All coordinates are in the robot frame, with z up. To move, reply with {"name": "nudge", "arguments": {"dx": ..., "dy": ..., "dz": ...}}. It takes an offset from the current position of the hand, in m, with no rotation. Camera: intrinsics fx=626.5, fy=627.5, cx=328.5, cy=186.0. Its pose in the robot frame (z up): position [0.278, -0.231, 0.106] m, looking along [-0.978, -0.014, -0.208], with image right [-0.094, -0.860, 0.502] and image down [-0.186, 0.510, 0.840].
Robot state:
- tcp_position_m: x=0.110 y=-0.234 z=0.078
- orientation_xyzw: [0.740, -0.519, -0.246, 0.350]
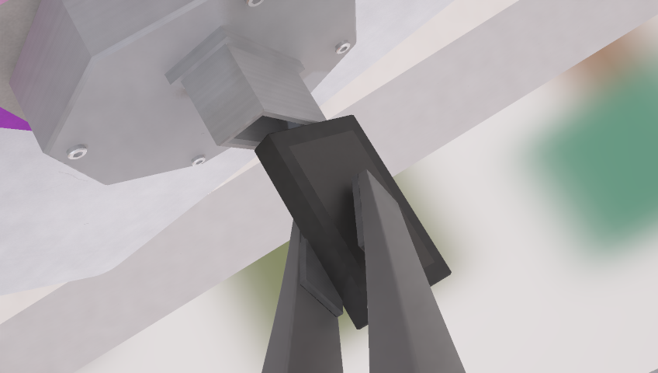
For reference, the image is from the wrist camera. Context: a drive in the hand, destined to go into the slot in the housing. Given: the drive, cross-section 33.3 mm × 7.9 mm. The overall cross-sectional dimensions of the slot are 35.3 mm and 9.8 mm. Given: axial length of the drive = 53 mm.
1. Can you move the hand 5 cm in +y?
{"name": "nudge", "arguments": {"dx": 0.000, "dy": 0.050, "dz": 0.000}}
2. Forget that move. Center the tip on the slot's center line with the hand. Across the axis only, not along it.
{"name": "nudge", "arguments": {"dx": 0.003, "dy": 0.007, "dz": 0.000}}
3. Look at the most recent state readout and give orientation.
[0.740, -0.519, -0.246, 0.350]
